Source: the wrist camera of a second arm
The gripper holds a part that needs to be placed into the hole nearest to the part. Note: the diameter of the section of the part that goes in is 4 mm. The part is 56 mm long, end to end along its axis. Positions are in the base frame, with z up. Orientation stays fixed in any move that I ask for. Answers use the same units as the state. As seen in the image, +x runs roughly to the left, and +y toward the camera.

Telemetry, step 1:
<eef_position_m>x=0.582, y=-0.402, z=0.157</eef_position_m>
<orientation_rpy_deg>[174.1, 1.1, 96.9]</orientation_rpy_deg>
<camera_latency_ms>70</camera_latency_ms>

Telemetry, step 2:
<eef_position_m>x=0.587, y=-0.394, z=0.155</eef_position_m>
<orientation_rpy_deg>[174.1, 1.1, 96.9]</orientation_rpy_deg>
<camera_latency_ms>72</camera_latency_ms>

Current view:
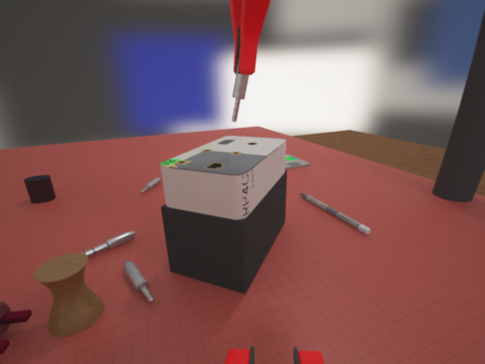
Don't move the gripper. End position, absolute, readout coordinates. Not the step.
x=0.587, y=-0.394, z=0.155

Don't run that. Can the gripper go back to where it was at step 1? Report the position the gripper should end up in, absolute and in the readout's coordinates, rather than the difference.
x=0.582, y=-0.402, z=0.157
